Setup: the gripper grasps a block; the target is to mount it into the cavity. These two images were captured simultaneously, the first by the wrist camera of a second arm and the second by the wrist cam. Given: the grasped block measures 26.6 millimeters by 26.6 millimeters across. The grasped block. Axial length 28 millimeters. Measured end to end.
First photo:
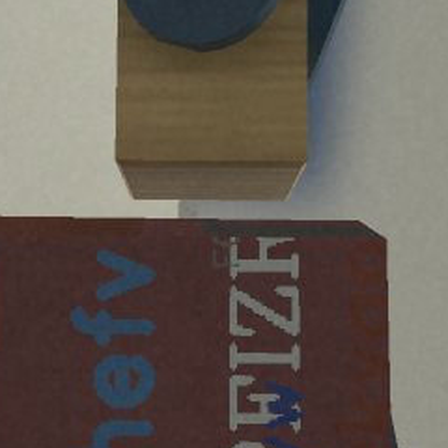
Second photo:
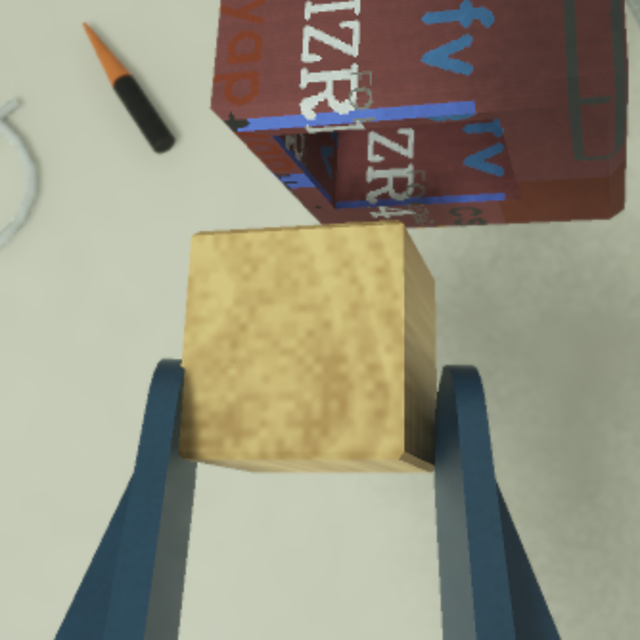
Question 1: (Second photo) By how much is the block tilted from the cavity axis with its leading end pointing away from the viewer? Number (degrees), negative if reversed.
0
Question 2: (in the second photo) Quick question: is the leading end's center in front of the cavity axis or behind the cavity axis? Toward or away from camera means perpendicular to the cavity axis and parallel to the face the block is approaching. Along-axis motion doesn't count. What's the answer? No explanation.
behind
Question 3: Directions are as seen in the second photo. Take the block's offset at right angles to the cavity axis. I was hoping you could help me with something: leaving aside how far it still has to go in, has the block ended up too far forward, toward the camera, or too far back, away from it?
back
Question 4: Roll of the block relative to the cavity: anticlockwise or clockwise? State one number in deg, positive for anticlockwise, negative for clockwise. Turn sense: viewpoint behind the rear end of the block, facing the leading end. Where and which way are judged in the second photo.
-2
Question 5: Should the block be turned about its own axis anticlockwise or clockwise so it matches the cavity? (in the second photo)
anticlockwise
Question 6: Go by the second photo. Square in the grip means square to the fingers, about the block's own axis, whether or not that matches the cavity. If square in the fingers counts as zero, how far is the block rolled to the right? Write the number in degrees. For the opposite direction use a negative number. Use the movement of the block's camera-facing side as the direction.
-15
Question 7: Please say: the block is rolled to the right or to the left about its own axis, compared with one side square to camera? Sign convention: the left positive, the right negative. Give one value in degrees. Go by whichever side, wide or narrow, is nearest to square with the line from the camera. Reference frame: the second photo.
+15
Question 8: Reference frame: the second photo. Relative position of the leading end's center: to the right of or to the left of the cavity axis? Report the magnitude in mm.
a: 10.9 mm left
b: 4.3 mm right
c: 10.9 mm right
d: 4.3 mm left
a
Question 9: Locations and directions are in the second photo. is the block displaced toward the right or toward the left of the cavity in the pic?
toward the left
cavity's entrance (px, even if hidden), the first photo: (199, 254)
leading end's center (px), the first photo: (210, 185)
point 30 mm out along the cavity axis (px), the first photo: (201, 47)
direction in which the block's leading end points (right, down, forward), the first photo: [-0.01, 0.99, -0.11]
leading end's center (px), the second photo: (322, 254)
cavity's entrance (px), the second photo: (405, 169)
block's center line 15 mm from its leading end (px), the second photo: (319, 365)
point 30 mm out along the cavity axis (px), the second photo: (401, 388)
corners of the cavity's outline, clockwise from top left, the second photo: (271, 135), (498, 118), (521, 199), (334, 208)
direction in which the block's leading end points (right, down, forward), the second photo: [0.01, -0.95, 0.32]
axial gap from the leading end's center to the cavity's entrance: 12.3 mm
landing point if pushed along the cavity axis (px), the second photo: (327, 169)
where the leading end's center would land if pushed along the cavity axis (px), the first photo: (209, 265)
